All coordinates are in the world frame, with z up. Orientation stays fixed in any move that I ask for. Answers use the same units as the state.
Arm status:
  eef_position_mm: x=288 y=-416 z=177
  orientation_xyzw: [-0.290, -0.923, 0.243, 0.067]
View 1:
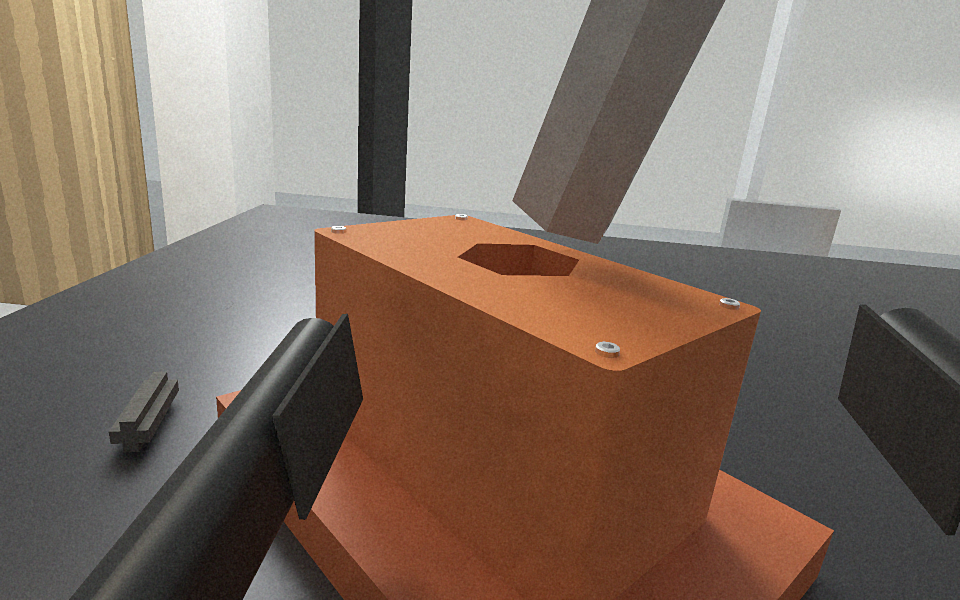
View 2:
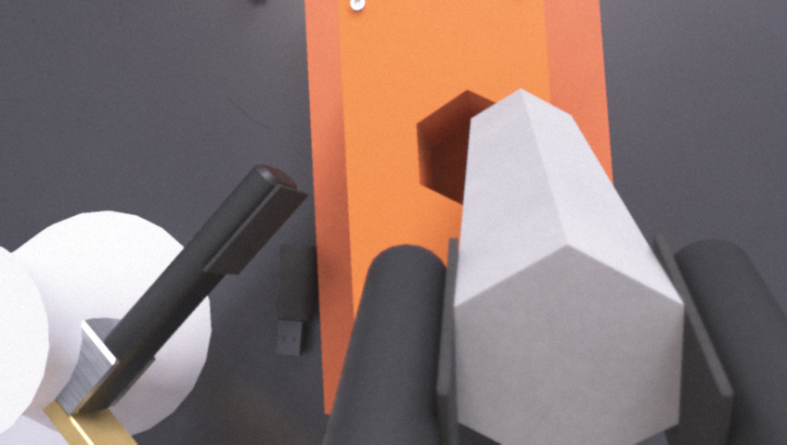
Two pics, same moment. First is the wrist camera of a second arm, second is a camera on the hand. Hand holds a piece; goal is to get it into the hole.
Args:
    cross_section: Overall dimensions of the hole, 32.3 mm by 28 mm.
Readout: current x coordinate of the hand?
288

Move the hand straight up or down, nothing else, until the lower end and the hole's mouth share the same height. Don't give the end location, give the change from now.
x=0 y=0 z=-11

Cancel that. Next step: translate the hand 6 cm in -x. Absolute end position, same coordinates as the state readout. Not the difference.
x=228 y=-416 z=177

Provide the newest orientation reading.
[-0.290, -0.923, 0.243, 0.067]
